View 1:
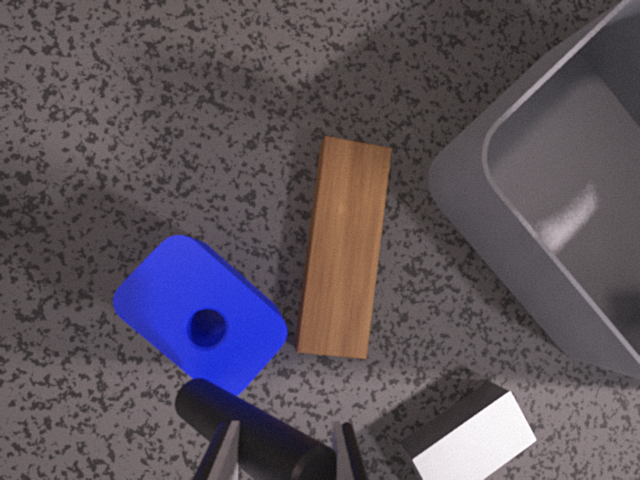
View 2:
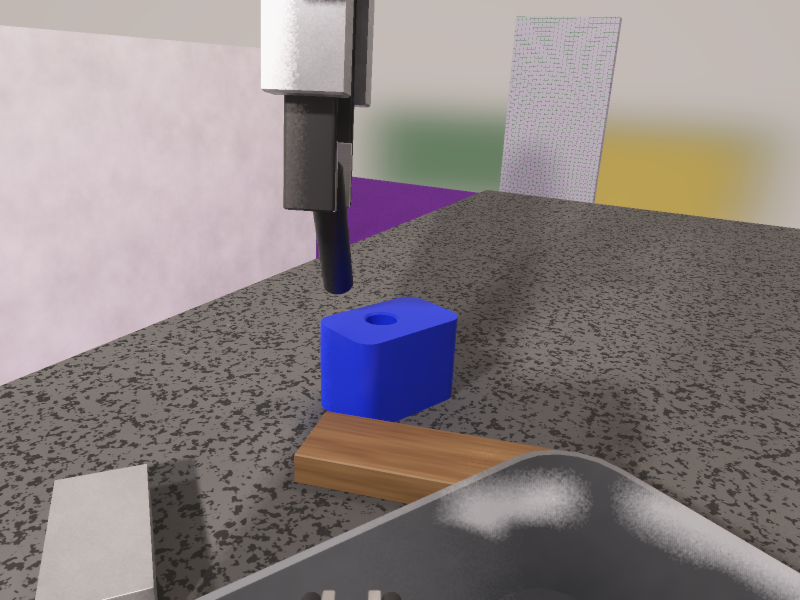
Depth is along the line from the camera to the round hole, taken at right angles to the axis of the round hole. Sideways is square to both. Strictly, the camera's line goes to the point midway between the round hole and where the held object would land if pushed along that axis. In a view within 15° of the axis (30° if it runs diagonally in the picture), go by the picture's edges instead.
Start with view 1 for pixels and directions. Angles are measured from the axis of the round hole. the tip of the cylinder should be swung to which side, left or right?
right

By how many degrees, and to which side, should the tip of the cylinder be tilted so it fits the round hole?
26° to the right

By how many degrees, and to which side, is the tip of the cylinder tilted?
26° to the left

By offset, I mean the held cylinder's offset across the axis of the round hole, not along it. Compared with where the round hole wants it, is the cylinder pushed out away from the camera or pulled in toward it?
Pushed out

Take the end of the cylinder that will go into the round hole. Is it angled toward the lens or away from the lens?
Away from the lens

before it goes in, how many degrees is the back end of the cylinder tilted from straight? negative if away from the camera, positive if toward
+15°
